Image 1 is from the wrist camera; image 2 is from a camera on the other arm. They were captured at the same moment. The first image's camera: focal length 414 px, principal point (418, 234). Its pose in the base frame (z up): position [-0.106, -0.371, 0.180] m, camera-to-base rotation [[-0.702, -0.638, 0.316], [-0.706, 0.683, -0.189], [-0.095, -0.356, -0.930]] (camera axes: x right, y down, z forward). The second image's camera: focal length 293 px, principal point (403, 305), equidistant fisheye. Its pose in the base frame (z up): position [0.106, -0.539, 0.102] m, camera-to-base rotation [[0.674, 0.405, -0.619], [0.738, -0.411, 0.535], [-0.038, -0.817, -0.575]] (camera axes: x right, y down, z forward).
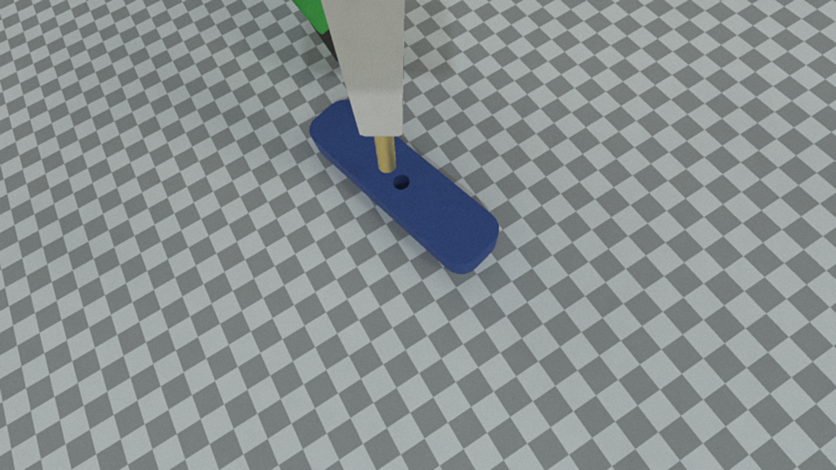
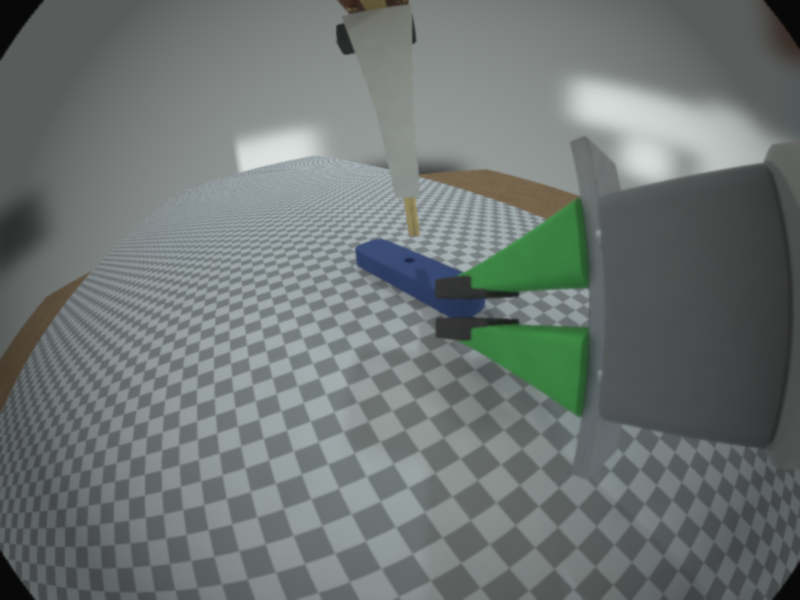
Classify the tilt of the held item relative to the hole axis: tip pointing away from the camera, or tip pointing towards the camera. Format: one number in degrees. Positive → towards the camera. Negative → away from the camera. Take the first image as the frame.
3.8
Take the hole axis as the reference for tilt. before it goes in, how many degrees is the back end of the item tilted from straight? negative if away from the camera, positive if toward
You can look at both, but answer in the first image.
-3.8°
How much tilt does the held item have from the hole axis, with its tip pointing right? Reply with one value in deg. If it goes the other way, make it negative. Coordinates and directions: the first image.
-6.7
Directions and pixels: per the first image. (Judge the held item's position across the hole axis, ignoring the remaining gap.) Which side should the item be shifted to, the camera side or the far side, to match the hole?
The far side, 0.8 mm.
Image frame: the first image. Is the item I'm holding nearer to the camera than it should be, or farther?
It's nearer than it should be.
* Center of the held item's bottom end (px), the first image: (387, 165)
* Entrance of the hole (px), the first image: (401, 182)
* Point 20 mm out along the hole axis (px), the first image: (394, 159)
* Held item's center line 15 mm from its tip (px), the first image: (384, 142)
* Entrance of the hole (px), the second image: (409, 260)
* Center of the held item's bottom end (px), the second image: (414, 234)
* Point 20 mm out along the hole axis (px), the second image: (408, 232)
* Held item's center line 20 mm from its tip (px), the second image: (410, 206)
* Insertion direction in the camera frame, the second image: [0.04, 0.82, 0.58]
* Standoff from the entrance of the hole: 18.2 mm
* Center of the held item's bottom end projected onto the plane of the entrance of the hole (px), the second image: (414, 258)
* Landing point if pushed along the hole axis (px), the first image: (393, 186)
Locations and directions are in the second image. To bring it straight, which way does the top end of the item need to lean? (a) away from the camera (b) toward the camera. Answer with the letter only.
a
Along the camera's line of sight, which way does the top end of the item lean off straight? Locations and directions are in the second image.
Toward the camera
